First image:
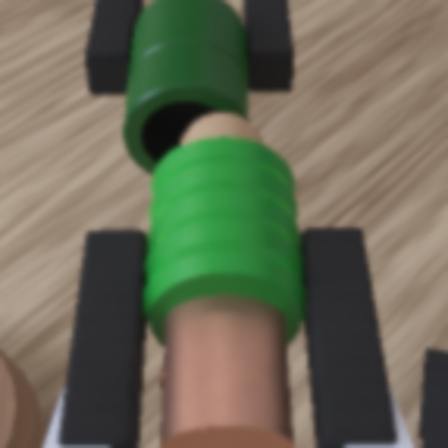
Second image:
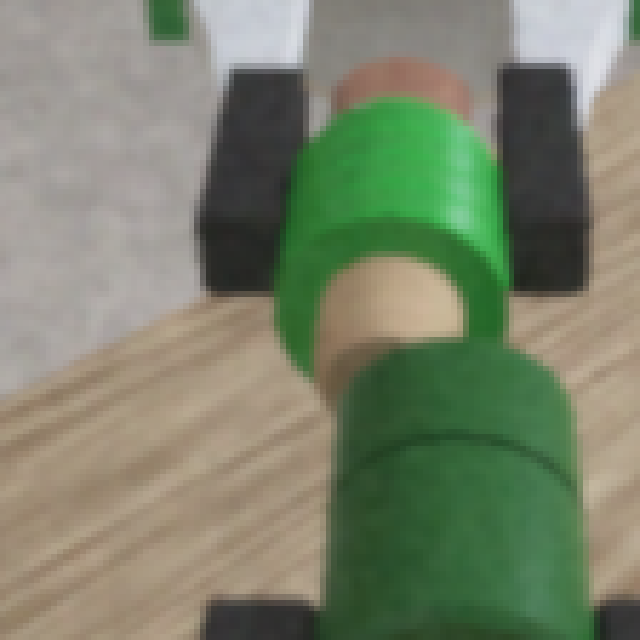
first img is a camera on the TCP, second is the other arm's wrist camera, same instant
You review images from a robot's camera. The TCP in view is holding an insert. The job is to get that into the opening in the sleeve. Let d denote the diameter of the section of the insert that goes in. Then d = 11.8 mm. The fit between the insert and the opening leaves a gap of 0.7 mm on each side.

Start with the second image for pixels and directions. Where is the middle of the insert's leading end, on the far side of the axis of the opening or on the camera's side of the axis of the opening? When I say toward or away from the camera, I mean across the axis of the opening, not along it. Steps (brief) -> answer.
The second image: tip at (387, 389), opening at (455, 427)
The first image: tip at (222, 140), opening at (186, 138)
Let g be the gap along the axis, d the offset away from the second image's camera, and s the offset to the right in the second image
s ≈ -5.3 mm
In the second image it looks 2.9 mm out along the axis: 0.67 g - 0.74 d - 0.02 s = 2.9
In the first image it looks 0.1 mm out along the axis: 0.63 g + 0.77 d + 0.08 s = 0.1
Solving: g = 2.6 mm, d = -1.4 mm
Answer: camera's side
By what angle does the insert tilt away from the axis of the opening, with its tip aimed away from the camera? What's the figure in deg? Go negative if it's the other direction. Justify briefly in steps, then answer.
Tip at (387, 389)
30 mm back along its center line: (397, 191)
If it were straight, that would be at (397, 175)
The difference has a component of 15.7 px away from the camera
At about 9.17 px/mm, that's 15.7 / 9.17 = 1.7 mm
Its rear end leans asin(1.7 / 30) = 3° that way, so its tip points towards the camera
Answer: -3
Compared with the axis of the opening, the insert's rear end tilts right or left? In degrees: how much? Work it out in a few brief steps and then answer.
Tip at (387, 389)
30 mm back along its center line: (397, 191)
If it were straight, that would be at (397, 175)
The difference has a component of 0.3 px left
At about 10.92 px/mm, that's 0.3 / 10.92 = 0.0 mm
Its rear end leans asin(0.0 / 30) = 0° that way
Answer: 0°
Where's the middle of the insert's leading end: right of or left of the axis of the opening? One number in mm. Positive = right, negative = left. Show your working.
Tip at (387, 389), opening at (455, 427)
Gap along the axis ≈ 2.6 mm
Pushed straight in, it lands at (386, 411)
Its miss has a component of 69.5 px left
Scale that way ≈ 13.01 px/mm
Offset = 69.5 / 13.01 = 5.3 mm
Answer: -5.3
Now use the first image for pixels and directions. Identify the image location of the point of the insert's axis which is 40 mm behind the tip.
(226, 388)
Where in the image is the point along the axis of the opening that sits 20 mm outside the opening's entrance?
(182, 236)
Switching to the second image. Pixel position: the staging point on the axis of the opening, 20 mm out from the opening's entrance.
(455, 271)
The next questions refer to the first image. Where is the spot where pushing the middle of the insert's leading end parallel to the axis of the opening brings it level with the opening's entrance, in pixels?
(222, 128)
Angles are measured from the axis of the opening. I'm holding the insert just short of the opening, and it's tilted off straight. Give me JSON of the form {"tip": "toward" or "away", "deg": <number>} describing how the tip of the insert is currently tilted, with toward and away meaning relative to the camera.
{"tip": "toward", "deg": 3}
